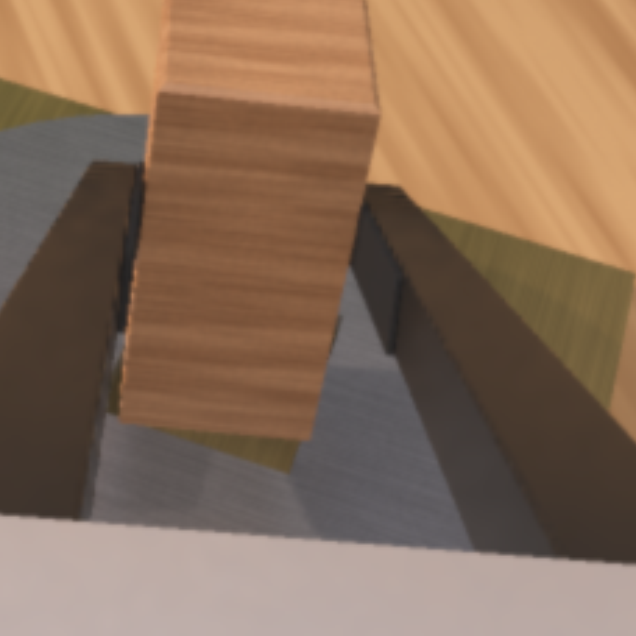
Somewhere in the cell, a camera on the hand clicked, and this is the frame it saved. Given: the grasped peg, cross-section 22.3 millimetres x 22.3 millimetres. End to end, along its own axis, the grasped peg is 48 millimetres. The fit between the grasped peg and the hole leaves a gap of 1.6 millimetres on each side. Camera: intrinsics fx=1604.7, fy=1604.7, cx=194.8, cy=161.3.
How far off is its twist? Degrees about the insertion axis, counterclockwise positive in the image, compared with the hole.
+16.3
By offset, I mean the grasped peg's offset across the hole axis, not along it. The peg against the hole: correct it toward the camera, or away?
away
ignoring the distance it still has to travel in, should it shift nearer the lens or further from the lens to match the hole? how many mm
further from the lens, 7.4 mm
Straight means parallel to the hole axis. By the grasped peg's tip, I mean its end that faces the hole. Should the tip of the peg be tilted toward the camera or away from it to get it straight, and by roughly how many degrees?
Away from the camera, 13.4°
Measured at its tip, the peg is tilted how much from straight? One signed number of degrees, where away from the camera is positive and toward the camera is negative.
-13.4°
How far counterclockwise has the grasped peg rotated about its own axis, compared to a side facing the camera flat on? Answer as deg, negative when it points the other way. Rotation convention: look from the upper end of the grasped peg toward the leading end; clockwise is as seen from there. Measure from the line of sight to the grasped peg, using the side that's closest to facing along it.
5.7
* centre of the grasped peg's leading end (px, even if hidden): (215, 369)
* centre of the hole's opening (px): (223, 361)
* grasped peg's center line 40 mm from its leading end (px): (258, 99)
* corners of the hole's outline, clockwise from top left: (163, 258), (343, 315), (289, 474), (95, 409)
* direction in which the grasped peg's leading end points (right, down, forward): [-0.11, 0.80, 0.59]
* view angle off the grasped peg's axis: 46.6°
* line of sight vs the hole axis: 33.6°
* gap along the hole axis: 9.1 mm
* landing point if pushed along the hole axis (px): (208, 408)
